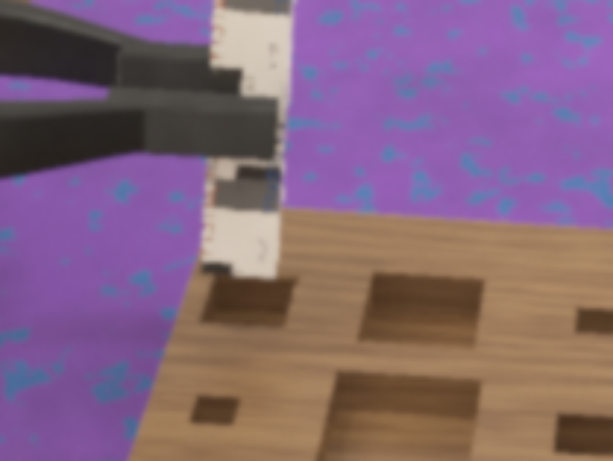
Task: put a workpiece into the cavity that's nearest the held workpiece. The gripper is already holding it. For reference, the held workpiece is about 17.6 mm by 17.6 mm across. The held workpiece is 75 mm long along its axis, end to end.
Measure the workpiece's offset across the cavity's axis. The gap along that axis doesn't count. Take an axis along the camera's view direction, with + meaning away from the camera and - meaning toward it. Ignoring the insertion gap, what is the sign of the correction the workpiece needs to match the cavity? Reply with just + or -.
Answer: +
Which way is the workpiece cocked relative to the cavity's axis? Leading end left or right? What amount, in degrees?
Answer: Left, 4°
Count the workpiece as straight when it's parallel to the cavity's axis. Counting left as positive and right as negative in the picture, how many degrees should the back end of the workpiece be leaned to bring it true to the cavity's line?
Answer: 4°
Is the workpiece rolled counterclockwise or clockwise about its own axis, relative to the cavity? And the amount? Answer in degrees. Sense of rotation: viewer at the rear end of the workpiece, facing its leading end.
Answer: Counterclockwise, 6°
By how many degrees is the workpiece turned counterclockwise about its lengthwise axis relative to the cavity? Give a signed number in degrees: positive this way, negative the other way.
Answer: +6
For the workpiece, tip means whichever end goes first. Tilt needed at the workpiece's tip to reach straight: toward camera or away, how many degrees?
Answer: Away, 6°
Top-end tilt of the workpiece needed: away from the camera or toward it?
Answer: The top end needs tilting 6° toward the camera.
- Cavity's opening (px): (248, 298)
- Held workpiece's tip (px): (241, 257)
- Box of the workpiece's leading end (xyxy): [201, 237, 279, 277]
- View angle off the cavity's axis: 53°
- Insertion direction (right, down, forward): [-0.06, 0.90, 0.44]
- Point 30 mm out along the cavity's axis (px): (247, 198)
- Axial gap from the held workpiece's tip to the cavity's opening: 20.0 mm
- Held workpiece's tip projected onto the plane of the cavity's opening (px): (242, 324)
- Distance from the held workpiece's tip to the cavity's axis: 10.7 mm
